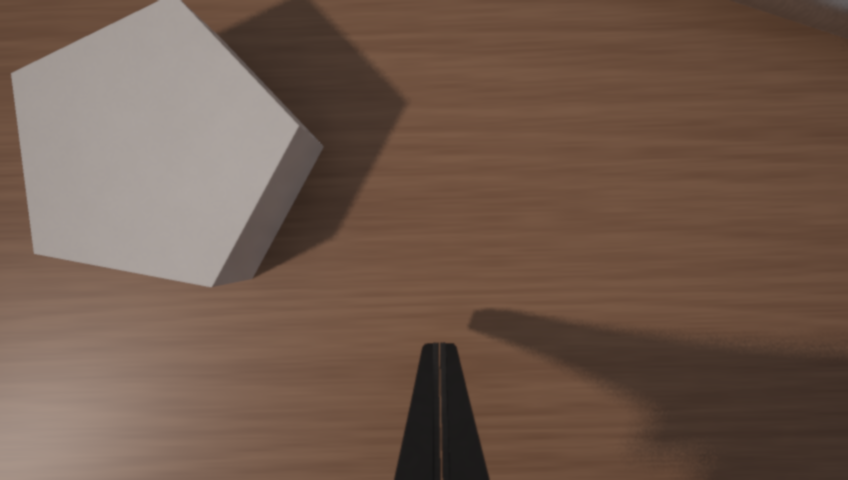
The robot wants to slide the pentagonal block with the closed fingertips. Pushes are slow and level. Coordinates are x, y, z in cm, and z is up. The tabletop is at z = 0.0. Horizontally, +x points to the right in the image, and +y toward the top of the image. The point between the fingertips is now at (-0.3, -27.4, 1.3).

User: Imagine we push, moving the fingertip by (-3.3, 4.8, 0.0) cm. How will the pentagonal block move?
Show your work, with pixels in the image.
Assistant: The push goes from (439, 349) to (284, 123).
In the image, it goes mostly up.
The center of mass is at (174, 155).
The push's line passes right of the center of mass.
Pushing up, right of the center of mass, turns it counterclockwise.
Answer: It slides, and turns counterclockwise by about 15° (seen from above).

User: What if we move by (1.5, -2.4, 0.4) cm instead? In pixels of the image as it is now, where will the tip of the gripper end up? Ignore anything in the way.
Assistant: (513, 473)
